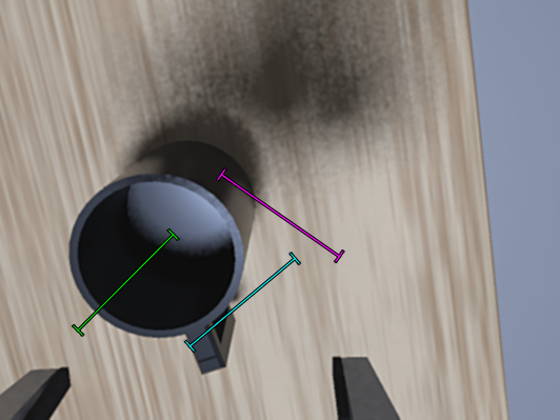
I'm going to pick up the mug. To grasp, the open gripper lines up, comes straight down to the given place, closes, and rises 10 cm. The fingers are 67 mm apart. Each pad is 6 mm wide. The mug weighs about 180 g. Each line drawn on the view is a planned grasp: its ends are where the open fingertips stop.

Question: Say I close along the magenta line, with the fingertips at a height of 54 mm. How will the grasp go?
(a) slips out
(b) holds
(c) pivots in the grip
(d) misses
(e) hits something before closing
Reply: e
